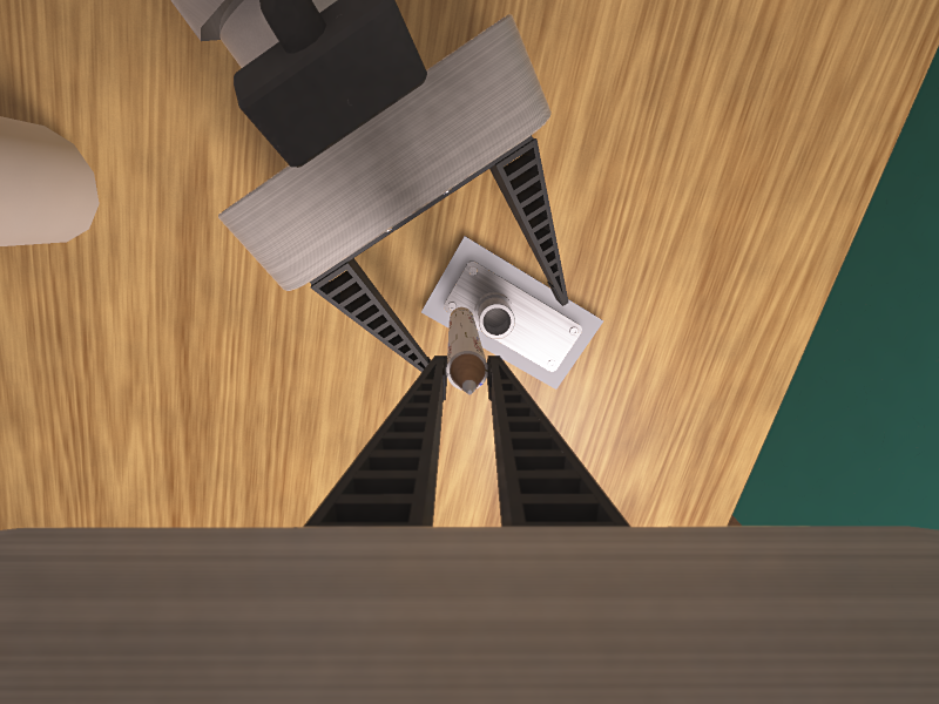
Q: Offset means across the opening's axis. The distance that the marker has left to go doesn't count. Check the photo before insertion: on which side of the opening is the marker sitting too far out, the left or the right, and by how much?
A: The left, 22 mm
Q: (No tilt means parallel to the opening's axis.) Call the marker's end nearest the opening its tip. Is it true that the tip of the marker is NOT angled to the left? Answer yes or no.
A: no
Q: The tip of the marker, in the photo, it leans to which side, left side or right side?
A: left
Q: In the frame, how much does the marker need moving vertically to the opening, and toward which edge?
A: 2 mm, toward the bottom edge
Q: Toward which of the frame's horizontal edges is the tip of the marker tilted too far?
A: Toward the bottom edge
